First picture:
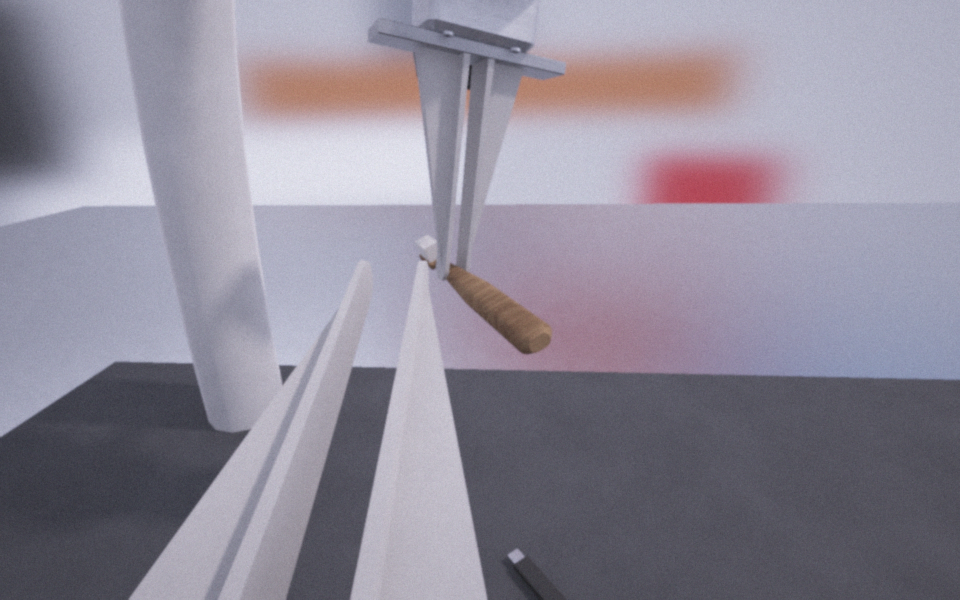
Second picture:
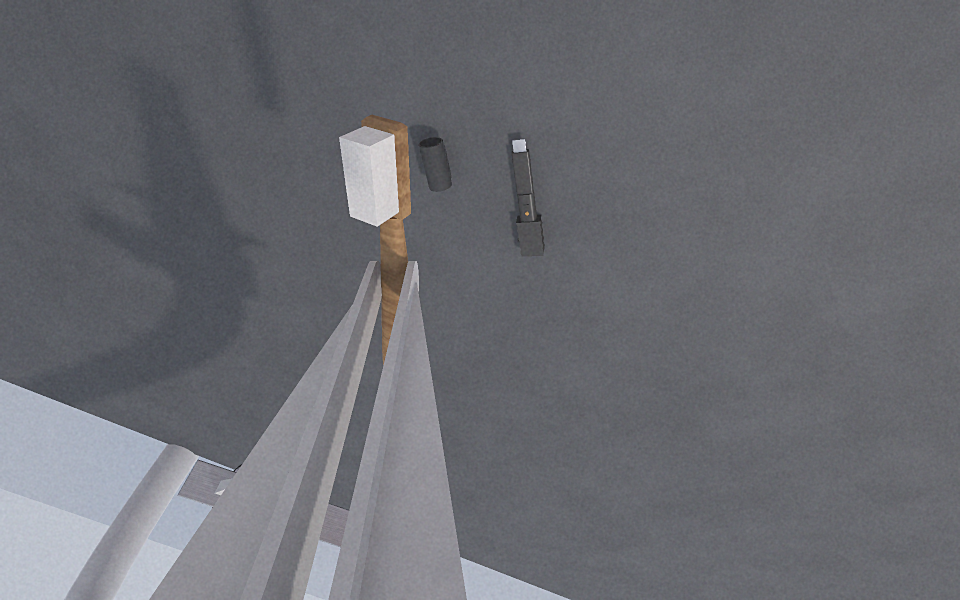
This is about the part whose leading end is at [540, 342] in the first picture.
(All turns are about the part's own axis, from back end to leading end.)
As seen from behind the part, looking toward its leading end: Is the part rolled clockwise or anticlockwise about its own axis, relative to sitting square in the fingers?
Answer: Clockwise
